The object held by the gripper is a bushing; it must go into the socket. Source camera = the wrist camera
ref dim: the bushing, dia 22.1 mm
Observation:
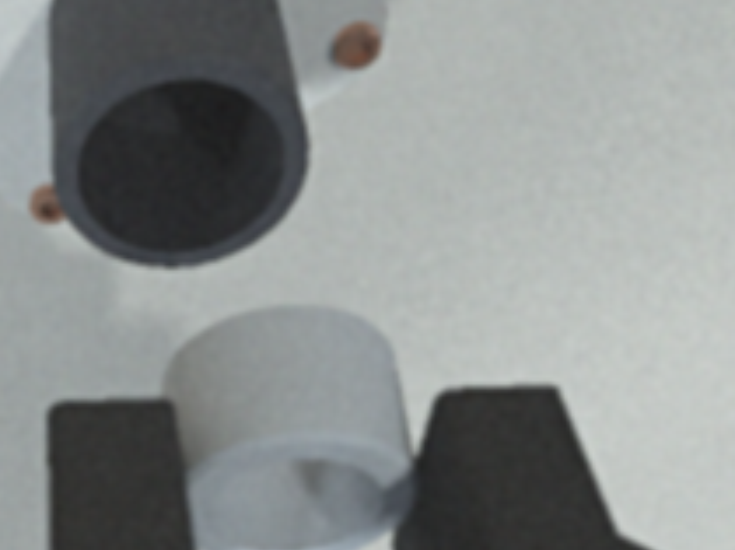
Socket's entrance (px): (180, 171)
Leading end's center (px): (277, 382)
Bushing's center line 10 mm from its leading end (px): (288, 469)
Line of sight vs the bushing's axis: 53 degrees
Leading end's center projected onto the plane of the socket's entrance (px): (240, 165)

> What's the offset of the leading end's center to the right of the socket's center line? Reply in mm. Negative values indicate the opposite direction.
+6.5

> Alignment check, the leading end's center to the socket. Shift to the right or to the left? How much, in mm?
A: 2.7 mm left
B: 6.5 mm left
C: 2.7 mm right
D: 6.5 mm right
B

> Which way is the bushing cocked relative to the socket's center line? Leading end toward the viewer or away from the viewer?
Toward

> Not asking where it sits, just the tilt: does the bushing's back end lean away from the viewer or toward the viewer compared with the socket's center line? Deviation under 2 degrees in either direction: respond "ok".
Away

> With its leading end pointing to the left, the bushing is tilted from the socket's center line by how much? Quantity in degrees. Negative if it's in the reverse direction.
-2
